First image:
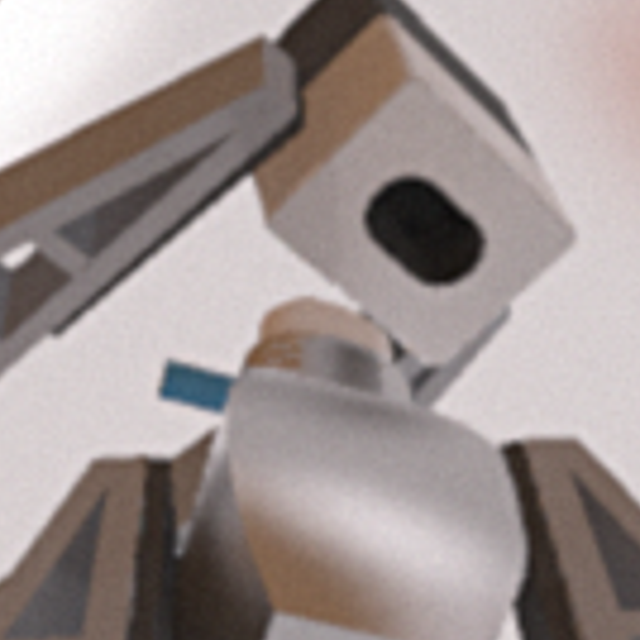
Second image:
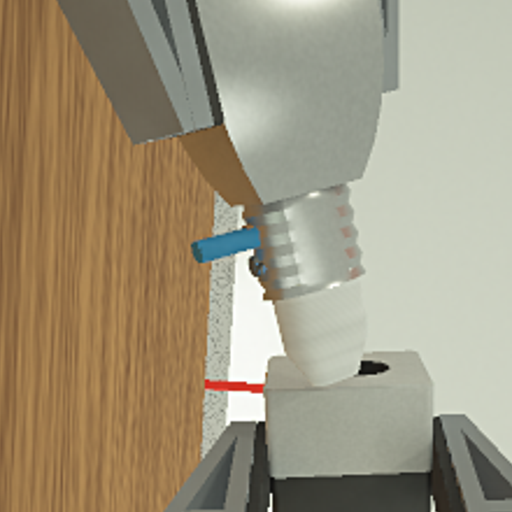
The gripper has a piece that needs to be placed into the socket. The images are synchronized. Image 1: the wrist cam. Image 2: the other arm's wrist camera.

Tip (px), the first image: (321, 320)
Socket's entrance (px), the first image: (425, 232)
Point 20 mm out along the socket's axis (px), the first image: (469, 338)
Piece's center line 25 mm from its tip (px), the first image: (331, 435)
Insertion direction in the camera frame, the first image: [-0.17, -0.67, 0.72]
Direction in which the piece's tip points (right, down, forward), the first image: [-0.04, -0.58, 0.82]
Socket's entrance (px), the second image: (346, 368)
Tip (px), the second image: (335, 377)
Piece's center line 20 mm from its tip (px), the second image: (305, 242)
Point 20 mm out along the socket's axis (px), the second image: (343, 243)
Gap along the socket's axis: 2.4 mm
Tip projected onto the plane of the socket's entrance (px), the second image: (335, 392)
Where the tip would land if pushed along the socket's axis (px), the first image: (318, 307)
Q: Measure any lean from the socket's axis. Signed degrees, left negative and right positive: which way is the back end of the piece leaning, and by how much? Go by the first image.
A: -4°
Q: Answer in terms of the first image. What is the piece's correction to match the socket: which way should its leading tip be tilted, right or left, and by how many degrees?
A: Left, 4 degrees
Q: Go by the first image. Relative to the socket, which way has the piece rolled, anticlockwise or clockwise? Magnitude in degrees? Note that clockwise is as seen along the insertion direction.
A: 28 deg anticlockwise
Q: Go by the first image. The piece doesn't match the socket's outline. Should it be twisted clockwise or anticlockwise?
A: clockwise
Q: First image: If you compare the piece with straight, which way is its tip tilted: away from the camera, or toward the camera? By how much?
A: Away from the camera, 9 degrees
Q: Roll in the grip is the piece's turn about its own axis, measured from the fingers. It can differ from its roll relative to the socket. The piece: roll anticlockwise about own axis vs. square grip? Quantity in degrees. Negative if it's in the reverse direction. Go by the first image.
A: -19
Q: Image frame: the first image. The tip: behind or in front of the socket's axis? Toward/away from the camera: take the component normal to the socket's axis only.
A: Behind
